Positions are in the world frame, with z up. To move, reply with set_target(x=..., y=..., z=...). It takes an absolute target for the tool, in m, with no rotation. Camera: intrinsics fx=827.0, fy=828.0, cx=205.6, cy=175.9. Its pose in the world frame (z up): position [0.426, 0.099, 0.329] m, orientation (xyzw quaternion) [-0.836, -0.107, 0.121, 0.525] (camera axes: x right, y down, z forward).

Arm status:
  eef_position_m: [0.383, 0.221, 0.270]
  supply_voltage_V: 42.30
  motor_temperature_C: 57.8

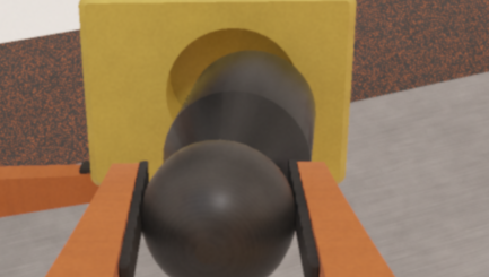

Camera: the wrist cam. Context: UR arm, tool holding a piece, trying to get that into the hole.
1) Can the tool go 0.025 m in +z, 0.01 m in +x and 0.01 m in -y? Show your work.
Now at [0.383, 0.221, 0.270]
Move by [0.010, -0.010, 0.025]
x: 0.383 + 0.010 = 0.393
y: 0.221 - 0.010 = 0.211
z: 0.270 + 0.025 = 0.295
Answer: set_target(x=0.393, y=0.211, z=0.295)

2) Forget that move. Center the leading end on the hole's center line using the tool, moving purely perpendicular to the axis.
set_target(x=0.379, y=0.220, z=0.270)
